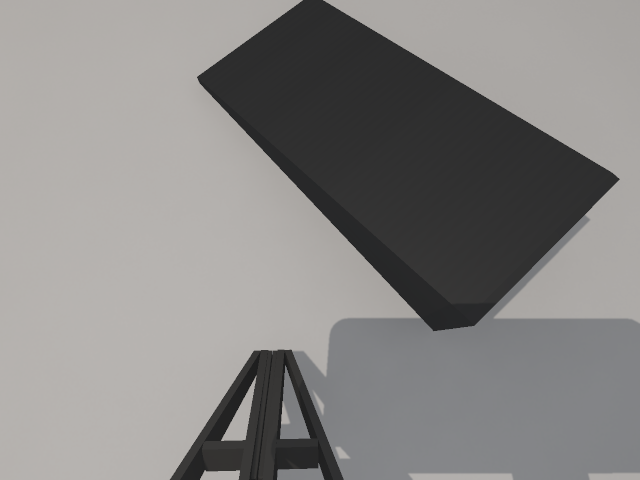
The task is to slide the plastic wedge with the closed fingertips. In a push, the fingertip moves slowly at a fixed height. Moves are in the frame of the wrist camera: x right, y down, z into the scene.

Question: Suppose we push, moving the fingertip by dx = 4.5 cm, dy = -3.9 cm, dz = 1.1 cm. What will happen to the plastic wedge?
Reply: It slides, and turns counterclockwise by about 25° (seen from above).
